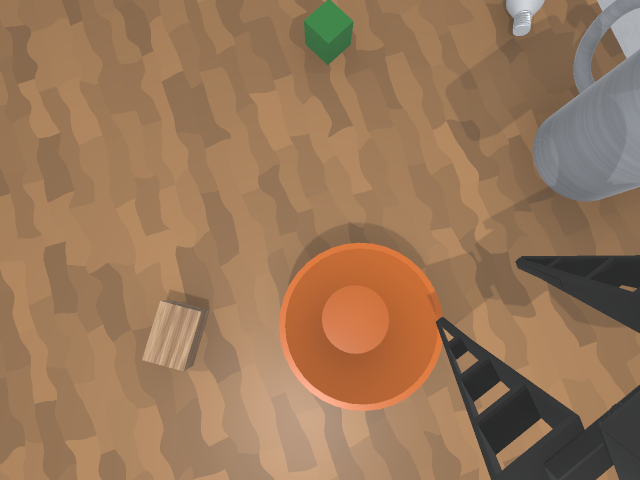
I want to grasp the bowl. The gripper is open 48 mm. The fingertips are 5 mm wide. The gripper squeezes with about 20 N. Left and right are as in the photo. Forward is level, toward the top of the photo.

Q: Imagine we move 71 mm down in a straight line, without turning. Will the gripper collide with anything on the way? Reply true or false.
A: true
